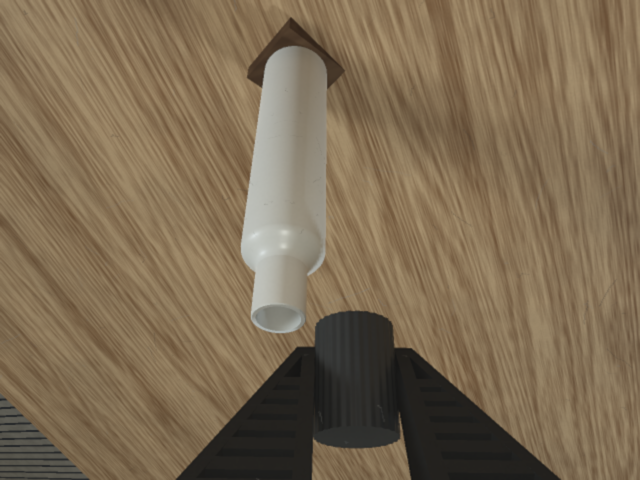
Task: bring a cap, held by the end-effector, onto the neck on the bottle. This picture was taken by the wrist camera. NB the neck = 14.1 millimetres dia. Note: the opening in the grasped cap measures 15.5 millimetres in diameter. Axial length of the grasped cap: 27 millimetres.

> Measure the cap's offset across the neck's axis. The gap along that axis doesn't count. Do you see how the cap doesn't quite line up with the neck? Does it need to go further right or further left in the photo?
It needs to go further left.
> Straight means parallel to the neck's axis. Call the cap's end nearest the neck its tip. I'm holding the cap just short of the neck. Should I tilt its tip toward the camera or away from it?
Away from the camera.
